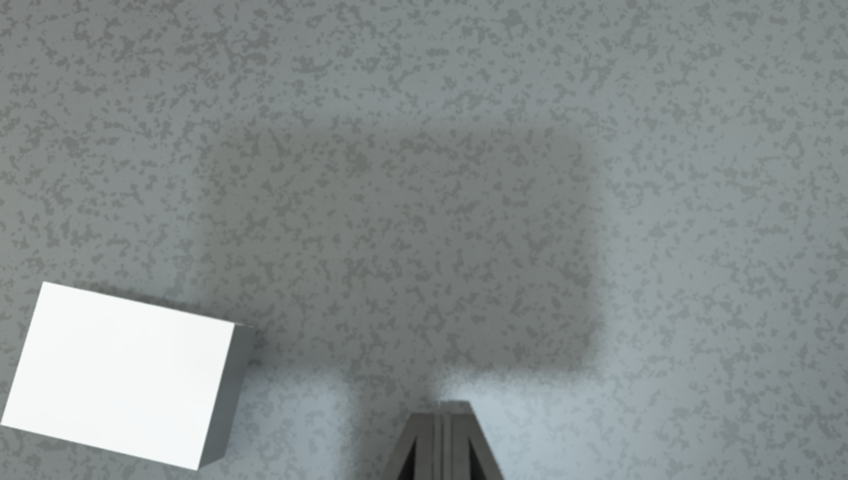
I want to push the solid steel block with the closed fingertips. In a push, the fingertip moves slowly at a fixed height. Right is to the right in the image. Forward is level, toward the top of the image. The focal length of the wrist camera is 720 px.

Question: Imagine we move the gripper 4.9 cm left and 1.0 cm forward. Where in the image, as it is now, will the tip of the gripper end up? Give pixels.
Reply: [162, 379]

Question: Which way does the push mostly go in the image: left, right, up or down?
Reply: left

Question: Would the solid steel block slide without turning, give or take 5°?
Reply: Yes.
